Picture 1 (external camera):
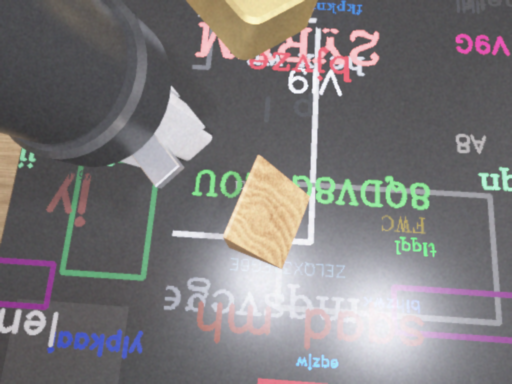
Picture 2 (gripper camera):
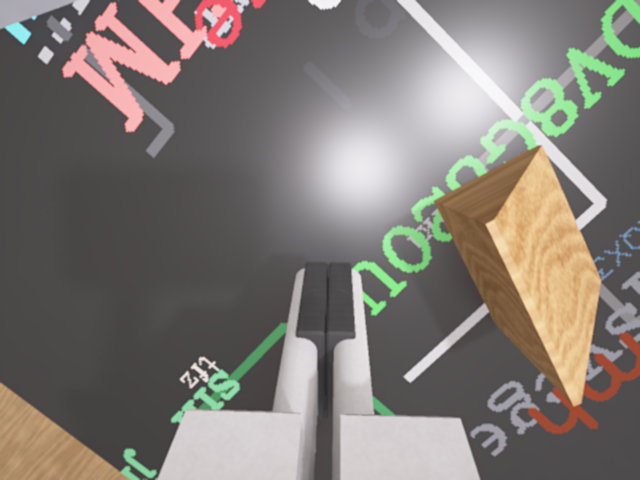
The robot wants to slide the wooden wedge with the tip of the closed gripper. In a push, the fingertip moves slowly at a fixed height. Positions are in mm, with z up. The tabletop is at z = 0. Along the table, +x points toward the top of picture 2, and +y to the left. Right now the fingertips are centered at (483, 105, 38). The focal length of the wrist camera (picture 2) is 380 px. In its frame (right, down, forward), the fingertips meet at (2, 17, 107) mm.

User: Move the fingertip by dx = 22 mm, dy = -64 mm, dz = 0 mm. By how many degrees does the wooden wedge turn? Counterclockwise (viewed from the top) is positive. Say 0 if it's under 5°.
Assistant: -43
